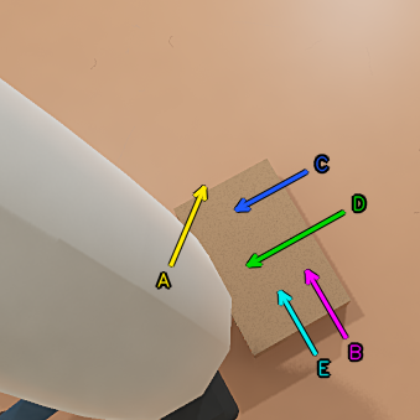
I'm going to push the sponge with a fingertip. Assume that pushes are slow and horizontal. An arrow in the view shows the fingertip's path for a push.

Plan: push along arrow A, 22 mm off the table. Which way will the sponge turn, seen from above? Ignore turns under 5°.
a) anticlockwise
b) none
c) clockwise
c
